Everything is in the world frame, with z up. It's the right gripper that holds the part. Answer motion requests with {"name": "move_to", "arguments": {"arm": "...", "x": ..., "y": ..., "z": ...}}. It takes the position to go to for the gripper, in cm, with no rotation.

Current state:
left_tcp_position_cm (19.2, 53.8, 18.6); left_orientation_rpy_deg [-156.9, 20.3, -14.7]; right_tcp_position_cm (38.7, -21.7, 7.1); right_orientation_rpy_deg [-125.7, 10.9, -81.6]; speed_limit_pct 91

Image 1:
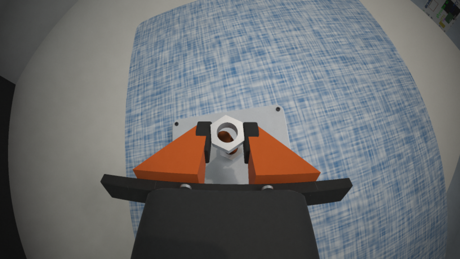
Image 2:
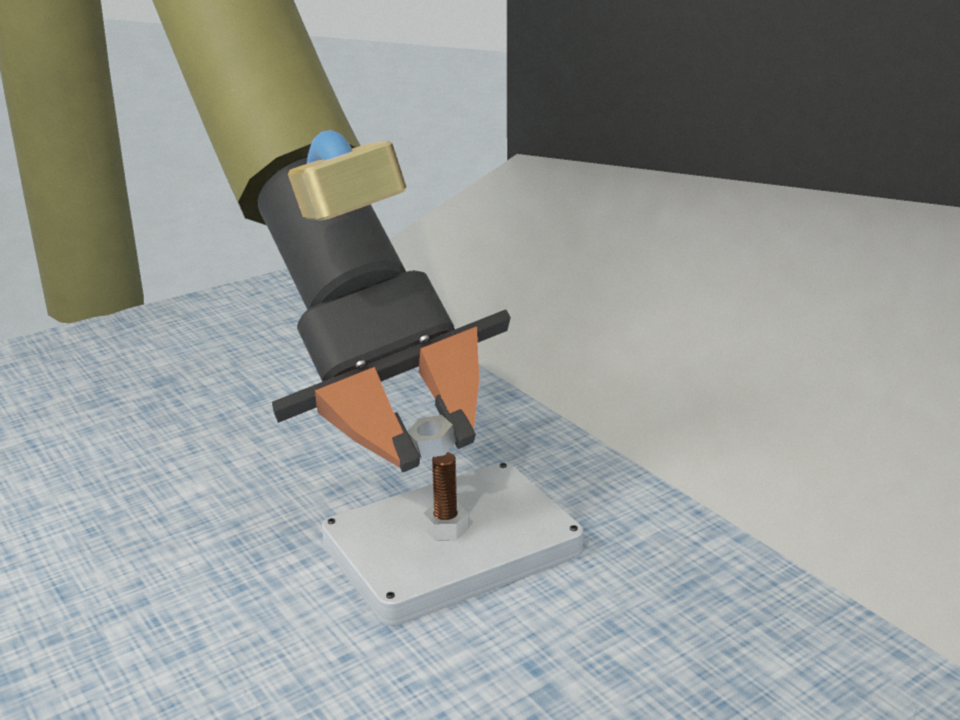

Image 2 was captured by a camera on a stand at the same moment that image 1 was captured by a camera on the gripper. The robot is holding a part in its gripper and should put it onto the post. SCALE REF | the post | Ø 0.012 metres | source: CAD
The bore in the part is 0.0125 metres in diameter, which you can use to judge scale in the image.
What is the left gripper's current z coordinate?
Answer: 18.6
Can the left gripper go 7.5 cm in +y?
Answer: {"name": "move_to", "arguments": {"arm": "left", "x": 19.2, "y": 61.3, "z": 18.6}}
